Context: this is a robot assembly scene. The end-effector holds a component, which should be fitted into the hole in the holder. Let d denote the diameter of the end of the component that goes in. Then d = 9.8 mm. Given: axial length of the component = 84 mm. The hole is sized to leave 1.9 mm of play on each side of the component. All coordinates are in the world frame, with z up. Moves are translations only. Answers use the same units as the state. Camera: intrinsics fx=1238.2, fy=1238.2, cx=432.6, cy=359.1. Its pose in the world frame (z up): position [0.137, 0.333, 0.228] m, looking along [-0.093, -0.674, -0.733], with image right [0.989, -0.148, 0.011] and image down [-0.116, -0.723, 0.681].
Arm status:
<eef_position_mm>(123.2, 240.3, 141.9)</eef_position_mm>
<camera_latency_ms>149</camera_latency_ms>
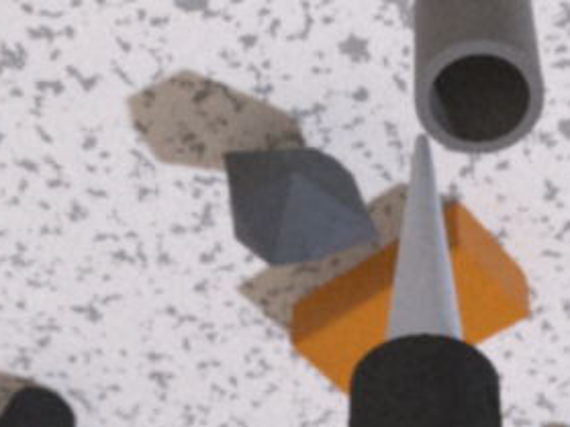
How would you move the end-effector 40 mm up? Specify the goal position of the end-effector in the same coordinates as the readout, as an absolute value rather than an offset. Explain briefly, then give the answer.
Now at (123.2, 240.3, 141.9)
Move by (0.0, 0.0, 40.0)
x: 123.2 + 0.0 = 123.2
y: 240.3 + 0.0 = 240.3
z: 141.9 + 40.0 = 181.9
Final answer: (123.2, 240.3, 181.9)
